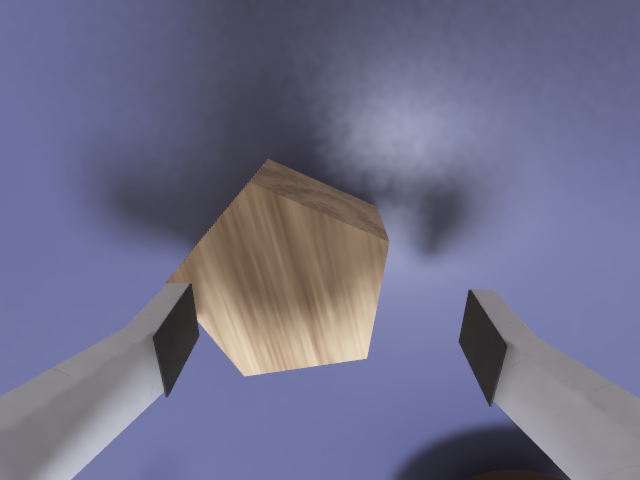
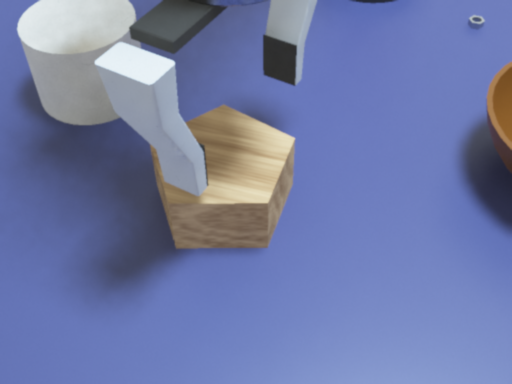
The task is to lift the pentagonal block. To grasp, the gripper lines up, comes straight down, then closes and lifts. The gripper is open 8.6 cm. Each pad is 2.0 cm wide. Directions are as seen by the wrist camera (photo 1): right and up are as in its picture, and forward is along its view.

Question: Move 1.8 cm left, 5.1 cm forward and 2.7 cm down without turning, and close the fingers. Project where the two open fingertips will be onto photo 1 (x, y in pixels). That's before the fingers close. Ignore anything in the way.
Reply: (193, 347) and (379, 352)

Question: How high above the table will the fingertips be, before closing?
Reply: 0.8 cm

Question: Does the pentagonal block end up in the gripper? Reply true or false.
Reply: false

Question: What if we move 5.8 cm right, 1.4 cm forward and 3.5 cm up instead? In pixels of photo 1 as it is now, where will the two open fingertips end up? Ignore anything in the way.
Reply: (368, 207) and (611, 210)

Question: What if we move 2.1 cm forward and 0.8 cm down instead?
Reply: (214, 320) and (441, 325)
